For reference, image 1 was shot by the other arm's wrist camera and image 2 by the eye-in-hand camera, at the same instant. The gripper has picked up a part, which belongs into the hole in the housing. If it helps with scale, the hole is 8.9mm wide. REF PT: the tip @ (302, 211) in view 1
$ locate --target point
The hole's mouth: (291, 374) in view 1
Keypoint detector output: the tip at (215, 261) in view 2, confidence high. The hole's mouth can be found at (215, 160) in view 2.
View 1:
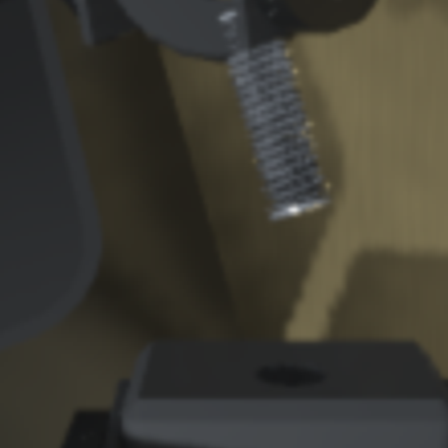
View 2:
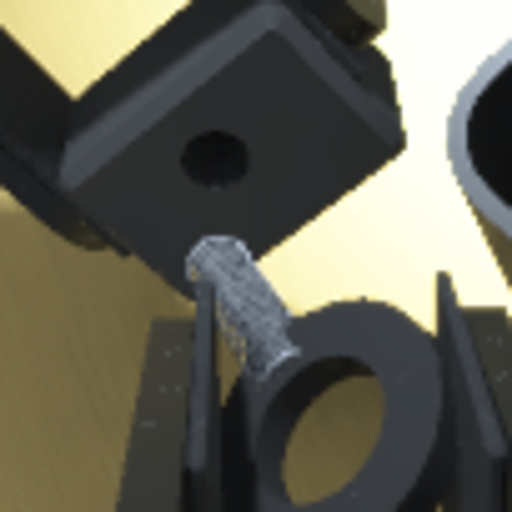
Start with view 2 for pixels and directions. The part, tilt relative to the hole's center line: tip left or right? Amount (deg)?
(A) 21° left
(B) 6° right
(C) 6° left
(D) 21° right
A
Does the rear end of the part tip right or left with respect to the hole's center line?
right
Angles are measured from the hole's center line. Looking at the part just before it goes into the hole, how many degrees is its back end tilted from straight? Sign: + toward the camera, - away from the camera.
+2°
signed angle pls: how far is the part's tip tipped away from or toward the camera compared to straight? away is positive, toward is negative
+2°
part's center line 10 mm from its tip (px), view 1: (278, 129)
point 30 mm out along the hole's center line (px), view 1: (294, 127)
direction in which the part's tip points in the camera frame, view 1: [0.28, 0.96, 0.05]
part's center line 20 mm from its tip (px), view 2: (279, 359)
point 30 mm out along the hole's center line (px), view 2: (213, 301)
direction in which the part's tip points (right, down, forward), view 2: [-0.37, -0.50, 0.79]
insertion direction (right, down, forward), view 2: [-0.02, -0.56, 0.83]
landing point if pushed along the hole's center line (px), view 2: (216, 172)
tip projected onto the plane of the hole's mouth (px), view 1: (299, 371)
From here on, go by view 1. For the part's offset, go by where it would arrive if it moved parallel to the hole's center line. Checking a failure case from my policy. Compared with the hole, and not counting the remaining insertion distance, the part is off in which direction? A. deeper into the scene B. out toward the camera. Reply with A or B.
A
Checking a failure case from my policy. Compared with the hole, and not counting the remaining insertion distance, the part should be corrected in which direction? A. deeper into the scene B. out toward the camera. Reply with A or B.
B
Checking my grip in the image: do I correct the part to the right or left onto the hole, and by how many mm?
Left, 1 mm
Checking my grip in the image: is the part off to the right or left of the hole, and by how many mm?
Right, 1 mm
